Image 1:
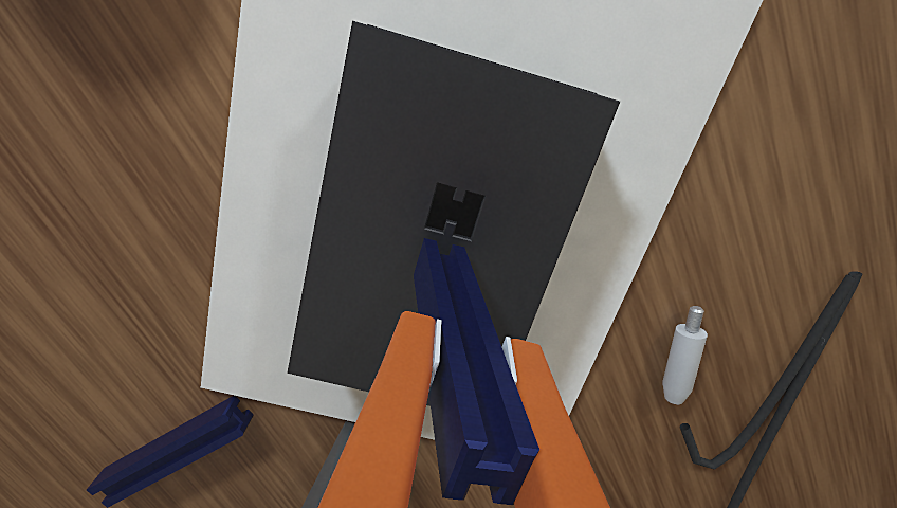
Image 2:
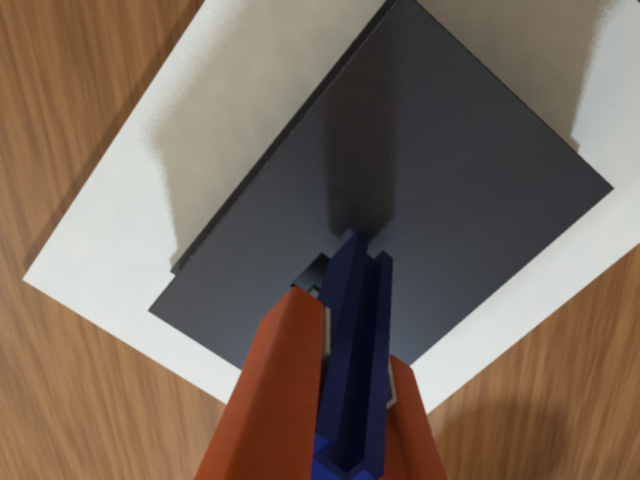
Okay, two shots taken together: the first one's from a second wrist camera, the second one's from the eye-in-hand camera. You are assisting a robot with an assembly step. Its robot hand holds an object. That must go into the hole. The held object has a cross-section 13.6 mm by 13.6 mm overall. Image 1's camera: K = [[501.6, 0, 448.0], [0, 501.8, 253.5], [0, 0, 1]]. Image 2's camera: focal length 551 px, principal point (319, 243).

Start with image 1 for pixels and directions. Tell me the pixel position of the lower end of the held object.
(438, 260)
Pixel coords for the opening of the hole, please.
(454, 212)
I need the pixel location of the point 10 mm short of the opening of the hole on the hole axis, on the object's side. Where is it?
(454, 222)
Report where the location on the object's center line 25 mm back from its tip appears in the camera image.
(447, 298)
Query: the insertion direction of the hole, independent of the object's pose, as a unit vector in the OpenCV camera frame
[0.01, -0.39, 0.92]
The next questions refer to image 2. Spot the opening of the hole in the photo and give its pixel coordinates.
(325, 283)
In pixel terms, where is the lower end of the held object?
(361, 258)
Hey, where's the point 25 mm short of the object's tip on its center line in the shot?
(354, 295)
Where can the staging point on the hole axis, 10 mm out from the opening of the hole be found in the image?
(324, 300)
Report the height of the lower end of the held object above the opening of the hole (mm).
4
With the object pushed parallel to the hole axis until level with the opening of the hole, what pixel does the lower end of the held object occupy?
(360, 251)
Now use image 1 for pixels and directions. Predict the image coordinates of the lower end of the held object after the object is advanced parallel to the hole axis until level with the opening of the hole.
(438, 255)
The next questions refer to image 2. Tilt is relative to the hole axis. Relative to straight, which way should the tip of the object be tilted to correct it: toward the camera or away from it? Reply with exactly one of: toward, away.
toward
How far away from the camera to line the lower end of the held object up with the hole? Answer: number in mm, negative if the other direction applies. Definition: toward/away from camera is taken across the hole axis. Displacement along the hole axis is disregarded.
11
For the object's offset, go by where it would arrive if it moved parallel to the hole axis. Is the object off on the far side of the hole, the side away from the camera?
No
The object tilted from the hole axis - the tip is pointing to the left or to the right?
Right
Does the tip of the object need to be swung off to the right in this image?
No.
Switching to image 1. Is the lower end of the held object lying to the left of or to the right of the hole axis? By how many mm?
5 mm left
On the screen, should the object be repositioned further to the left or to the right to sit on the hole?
It should be repositioned further to the right.
